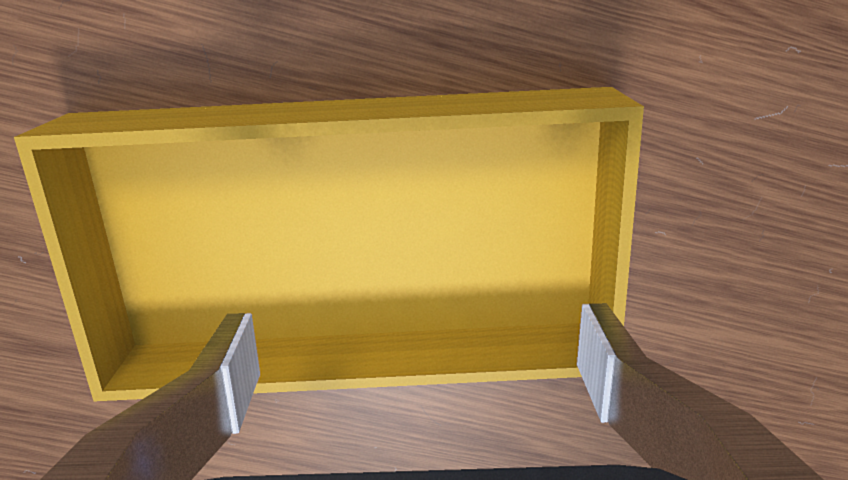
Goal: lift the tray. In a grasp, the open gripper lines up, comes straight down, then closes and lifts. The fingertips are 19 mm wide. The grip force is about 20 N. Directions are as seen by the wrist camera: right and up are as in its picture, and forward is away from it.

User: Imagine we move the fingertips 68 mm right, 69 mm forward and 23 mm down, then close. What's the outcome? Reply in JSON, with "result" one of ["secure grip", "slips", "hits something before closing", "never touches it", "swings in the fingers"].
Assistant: {"result": "hits something before closing"}

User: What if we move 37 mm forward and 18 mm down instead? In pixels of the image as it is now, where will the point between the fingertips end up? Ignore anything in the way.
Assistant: [419, 377]

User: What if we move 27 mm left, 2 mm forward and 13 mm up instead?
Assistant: [317, 290]

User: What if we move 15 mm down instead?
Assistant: [418, 394]

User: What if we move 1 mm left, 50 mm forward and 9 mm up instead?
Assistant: [416, 289]
